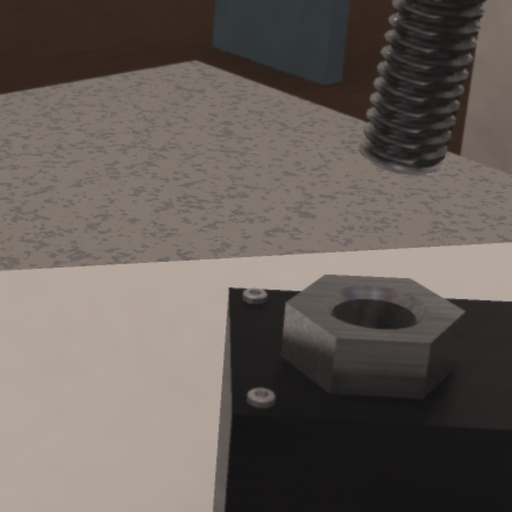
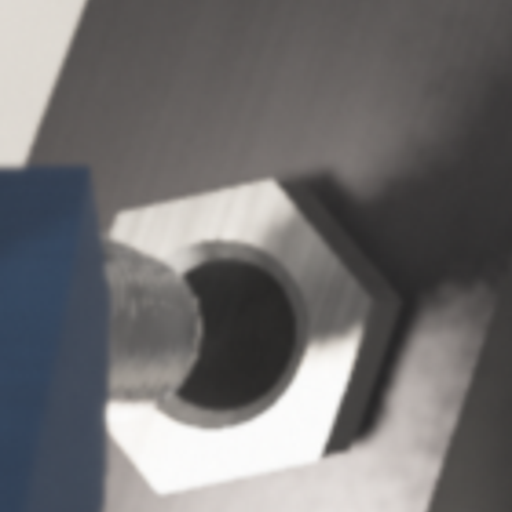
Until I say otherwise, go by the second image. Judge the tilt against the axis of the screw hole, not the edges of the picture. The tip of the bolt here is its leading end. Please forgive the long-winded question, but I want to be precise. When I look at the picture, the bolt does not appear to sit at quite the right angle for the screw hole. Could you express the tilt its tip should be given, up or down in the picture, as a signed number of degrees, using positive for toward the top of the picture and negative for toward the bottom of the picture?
+4°
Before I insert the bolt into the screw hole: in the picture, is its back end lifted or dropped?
Lifted
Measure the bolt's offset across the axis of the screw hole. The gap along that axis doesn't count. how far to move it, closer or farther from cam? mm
farther, 1.8 mm
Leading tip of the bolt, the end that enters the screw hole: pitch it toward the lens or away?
Toward the lens
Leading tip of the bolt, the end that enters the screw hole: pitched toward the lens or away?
Away
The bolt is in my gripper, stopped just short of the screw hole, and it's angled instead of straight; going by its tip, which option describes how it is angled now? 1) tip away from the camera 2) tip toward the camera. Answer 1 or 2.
1
